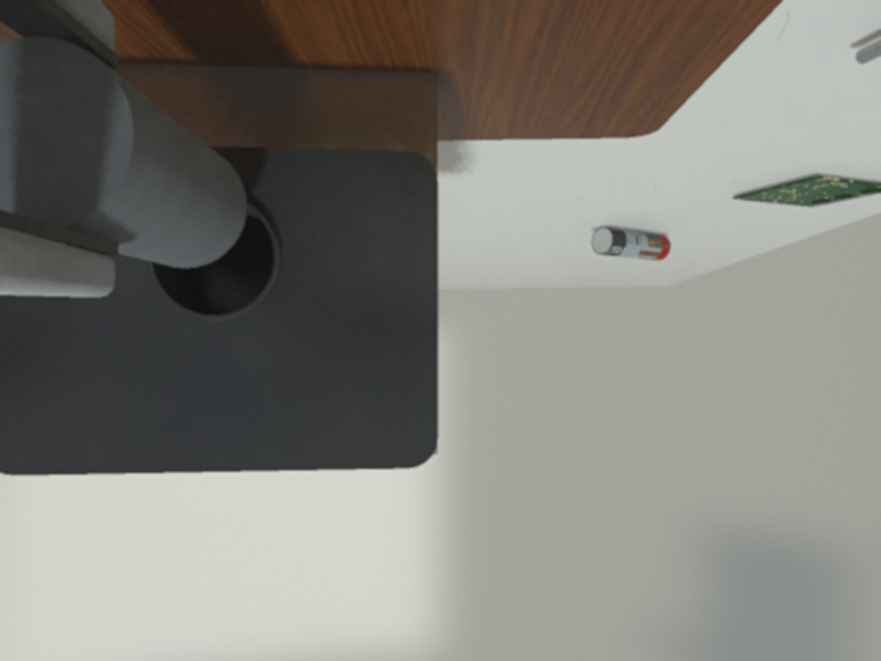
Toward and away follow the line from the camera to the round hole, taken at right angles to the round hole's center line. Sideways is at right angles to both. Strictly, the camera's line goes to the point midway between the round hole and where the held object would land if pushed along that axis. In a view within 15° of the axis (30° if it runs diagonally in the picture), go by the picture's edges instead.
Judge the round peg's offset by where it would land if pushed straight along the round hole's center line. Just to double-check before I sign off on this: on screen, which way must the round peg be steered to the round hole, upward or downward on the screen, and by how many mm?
Downward, 7.5 mm
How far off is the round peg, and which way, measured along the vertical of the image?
7.5 mm toward the top
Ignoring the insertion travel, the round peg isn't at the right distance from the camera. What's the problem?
It's too far from the camera.
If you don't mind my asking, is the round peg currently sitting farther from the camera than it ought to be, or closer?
farther
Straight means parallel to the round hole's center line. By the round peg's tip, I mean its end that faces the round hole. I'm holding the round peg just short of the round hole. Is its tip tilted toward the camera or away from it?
Toward the camera.
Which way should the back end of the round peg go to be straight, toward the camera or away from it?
Toward the camera, by 4°.
